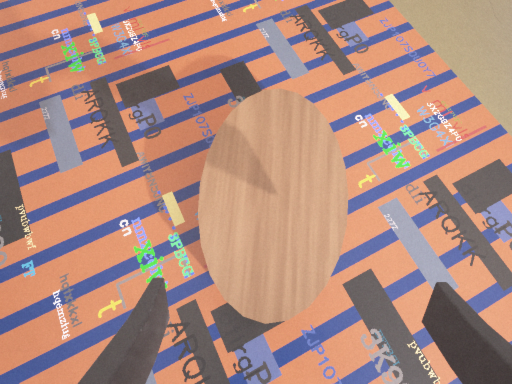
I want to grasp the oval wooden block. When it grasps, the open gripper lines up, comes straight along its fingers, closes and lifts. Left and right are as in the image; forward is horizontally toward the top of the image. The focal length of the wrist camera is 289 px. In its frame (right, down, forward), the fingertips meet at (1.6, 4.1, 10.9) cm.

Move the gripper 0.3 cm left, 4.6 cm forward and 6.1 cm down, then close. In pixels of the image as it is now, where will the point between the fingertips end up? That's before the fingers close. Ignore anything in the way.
(275, 221)

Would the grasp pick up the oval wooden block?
Yes

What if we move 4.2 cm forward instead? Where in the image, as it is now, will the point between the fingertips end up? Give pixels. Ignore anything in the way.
(293, 196)

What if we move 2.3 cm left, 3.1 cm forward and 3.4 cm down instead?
(242, 235)
